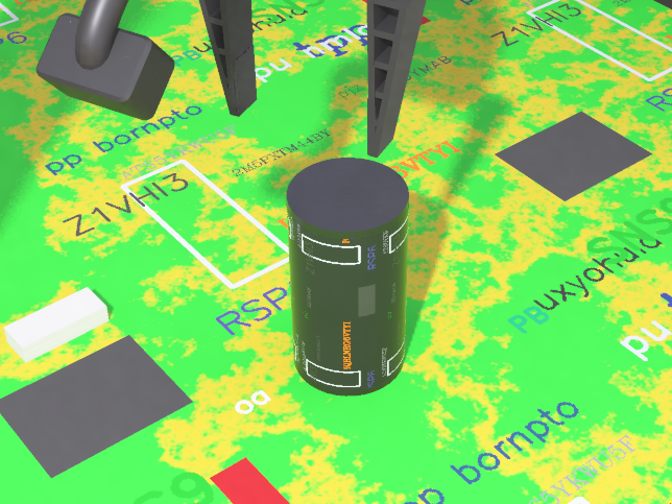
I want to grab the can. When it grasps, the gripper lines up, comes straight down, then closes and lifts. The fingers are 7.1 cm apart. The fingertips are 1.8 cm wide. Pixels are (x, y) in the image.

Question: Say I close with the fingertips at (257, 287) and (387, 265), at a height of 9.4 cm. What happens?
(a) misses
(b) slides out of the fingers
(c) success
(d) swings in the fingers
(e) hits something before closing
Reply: e
